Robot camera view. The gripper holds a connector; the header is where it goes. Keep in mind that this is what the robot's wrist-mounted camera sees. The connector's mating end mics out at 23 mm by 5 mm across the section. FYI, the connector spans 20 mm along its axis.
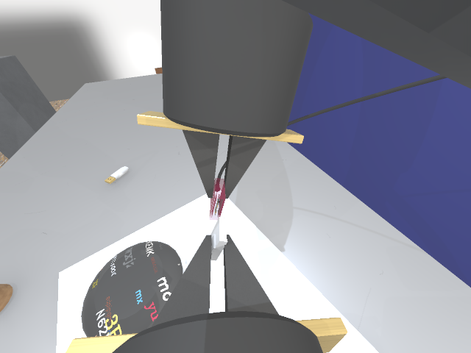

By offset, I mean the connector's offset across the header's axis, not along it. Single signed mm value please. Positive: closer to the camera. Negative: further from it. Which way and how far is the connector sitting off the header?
-9.2
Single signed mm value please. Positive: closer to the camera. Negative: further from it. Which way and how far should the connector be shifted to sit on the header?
9.2
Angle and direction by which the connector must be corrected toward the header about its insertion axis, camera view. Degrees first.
7° counterclockwise
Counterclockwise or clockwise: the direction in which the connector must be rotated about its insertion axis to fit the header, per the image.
counterclockwise
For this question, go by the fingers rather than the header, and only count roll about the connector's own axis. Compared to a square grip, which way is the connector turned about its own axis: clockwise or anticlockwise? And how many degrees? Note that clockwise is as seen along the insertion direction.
16° clockwise
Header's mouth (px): (217, 209)
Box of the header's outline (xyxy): [211, 198, 223, 219]
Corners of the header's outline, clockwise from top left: (216, 198), (223, 199), (217, 219), (211, 218)
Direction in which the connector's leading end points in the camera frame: [-0.08, -0.60, 0.79]
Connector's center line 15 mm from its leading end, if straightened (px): (217, 244)
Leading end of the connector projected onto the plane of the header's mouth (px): (217, 217)
